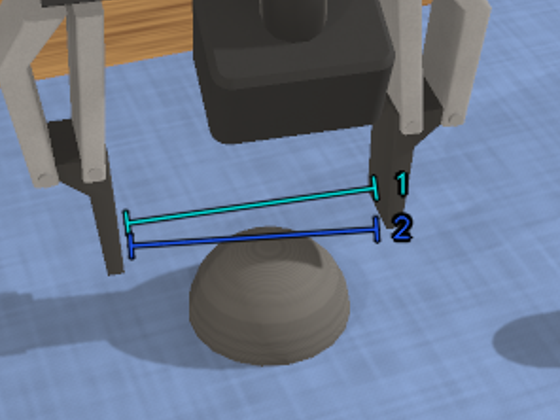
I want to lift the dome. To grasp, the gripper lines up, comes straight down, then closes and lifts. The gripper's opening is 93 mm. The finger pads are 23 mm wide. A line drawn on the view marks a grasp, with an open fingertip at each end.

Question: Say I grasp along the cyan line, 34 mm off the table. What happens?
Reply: The fingers miss it, and close on air.
